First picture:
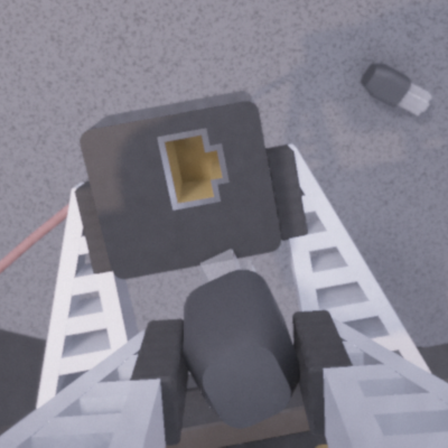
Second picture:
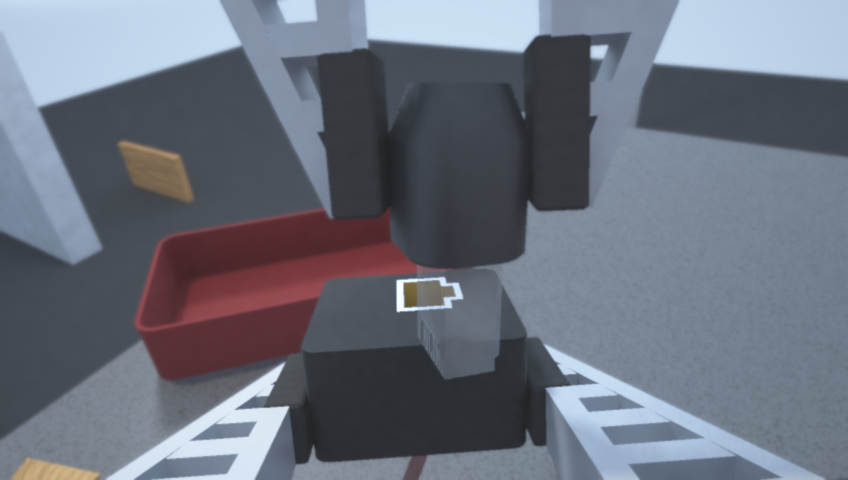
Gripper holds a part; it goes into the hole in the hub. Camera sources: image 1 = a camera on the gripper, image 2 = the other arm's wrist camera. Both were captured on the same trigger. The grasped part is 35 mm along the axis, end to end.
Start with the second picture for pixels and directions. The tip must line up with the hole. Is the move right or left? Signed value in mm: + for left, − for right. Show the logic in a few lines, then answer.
Tip at [453, 354], hole at [422, 293]
Gap along the axis ≈ 0.5 mm
Pushed straight in, it lands at [453, 357]
Its miss has a component of 26.9 px right
Scale that way ≈ 6.45 px/mm
Offset = 26.9 / 6.45 = 4.2 mm
=> +4.2
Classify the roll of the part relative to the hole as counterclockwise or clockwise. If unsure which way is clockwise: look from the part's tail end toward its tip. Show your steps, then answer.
Across its tip, its midline runs from [421, 359] to [483, 349]
Matched to the hole, that would run from [420, 354] to [486, 353]
So it's rolled about 14° counterclockwise
=> counterclockwise
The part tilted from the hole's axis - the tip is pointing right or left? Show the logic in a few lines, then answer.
Tip at [453, 354]
30 mm back along its center line: [457, 125]
If it were straight, that would be at [443, 126]
The difference has a component of 13.5 px right
At about 8.49 px/mm, that's 13.5 / 8.49 = 1.6 mm
Its tail end leans asin(1.6 / 30) = 3° that way, so its tip points left
=> left
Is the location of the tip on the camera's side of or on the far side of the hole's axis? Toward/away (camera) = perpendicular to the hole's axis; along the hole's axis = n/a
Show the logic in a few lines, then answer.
The second picture: tip at [453, 354], hole at [422, 293]
The first picture: tip at [228, 280], hole at [189, 169]
Let g be the gap along the axis, d the offset away from the second picture's camera, and s the offset to the right in the second picture
s ≈ 4.2 mm
In the second picture it looks -8.3 mm out along the axis: 0.92 g + 0.38 d - 0.01 s = -8.3
In the first picture it looks 19.4 mm out along the axis: 0.24 g - 0.91 d - 0.33 s = 19.4
Solving: g = 0.4 mm, d = -22.7 mm
=> camera's side
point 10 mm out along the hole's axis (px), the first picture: [186, 183]
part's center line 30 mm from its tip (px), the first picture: [243, 367]
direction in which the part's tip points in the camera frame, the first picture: [-0.10, -0.23, 0.97]
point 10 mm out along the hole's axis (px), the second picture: [419, 239]
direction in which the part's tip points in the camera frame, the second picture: [0.00, 0.96, 0.27]
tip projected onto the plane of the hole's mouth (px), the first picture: [228, 279]
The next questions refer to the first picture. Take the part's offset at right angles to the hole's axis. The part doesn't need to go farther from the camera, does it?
No, it doesn't.
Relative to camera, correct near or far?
Near
